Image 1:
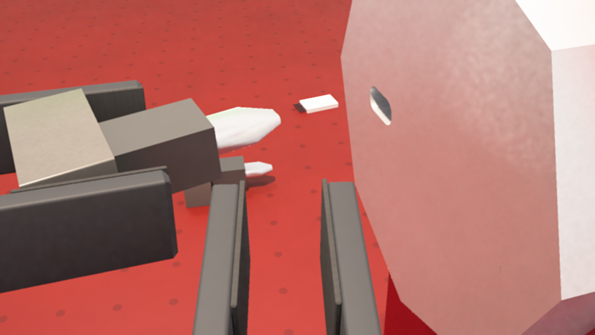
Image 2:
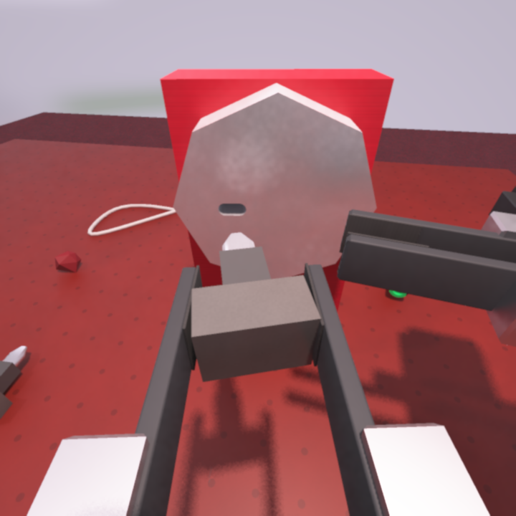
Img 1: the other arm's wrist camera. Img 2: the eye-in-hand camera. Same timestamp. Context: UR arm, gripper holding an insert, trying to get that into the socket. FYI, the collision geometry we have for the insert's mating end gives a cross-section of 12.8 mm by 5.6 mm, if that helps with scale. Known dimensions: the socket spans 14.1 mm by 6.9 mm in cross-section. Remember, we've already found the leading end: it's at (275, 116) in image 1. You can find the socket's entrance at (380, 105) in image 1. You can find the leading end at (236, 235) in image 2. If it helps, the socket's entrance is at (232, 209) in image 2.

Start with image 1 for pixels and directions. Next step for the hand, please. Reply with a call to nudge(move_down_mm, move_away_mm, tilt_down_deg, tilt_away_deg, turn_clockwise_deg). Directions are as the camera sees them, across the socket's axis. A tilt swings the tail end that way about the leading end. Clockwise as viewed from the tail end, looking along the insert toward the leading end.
nudge(1.3, 5.9, -7, 8, 0)
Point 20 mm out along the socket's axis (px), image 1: (306, 117)
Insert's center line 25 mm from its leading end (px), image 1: (174, 146)
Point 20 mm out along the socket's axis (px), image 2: (228, 231)
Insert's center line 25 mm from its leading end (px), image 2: (243, 275)
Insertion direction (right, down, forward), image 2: [0.01, -0.62, 0.78]
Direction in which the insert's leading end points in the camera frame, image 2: [-0.17, -0.64, 0.75]
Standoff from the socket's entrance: 28.9 mm
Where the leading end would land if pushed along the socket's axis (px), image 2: (240, 202)
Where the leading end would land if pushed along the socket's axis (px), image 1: (388, 98)
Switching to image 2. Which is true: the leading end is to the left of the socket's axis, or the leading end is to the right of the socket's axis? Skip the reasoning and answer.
Right
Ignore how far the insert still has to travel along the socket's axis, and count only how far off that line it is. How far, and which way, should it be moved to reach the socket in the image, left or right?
3.6 mm left
